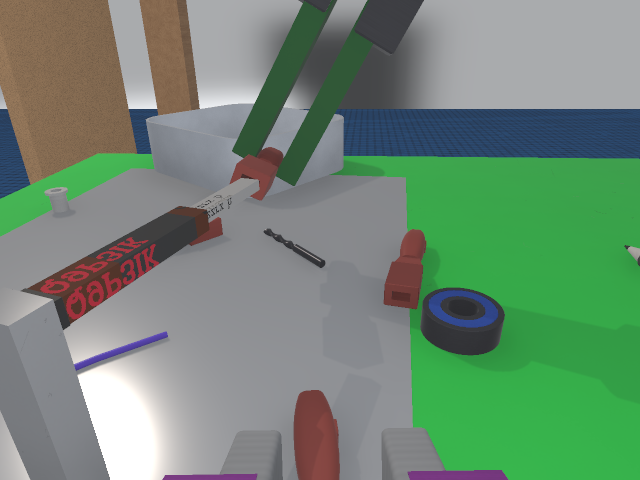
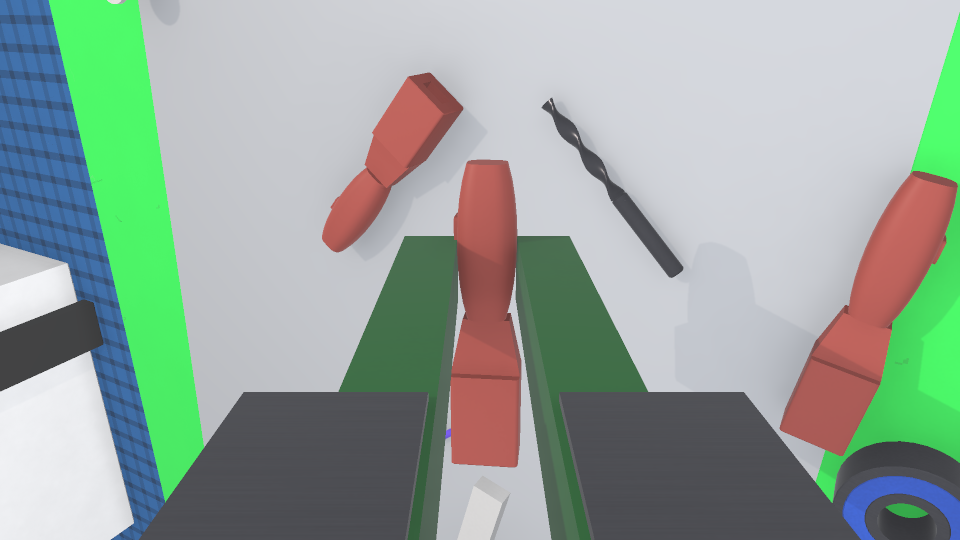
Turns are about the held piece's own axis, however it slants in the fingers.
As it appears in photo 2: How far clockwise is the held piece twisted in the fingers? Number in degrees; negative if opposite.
6
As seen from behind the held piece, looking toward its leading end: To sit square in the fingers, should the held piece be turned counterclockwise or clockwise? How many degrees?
counterclockwise, 6 deg
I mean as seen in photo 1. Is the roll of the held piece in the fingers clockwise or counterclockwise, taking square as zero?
counterclockwise
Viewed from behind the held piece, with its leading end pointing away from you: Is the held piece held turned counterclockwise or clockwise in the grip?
clockwise
